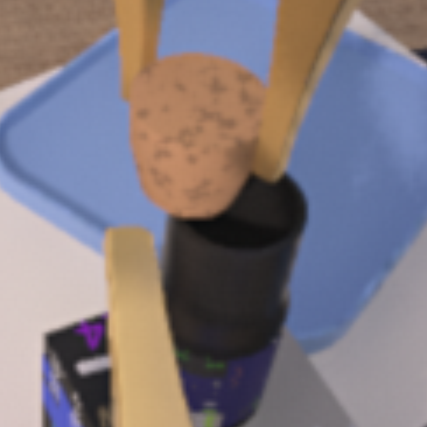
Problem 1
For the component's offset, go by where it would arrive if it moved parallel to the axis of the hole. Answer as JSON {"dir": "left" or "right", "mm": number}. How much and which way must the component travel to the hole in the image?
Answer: {"dir": "right", "mm": 11.5}
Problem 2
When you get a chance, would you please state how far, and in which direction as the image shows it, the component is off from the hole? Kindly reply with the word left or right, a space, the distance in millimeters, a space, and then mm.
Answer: left 11.5 mm
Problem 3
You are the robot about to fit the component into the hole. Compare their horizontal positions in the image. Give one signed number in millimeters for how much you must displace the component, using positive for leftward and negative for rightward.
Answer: -11.5 mm
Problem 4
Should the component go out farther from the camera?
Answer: Yes
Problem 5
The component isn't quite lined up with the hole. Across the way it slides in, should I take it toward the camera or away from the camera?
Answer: away
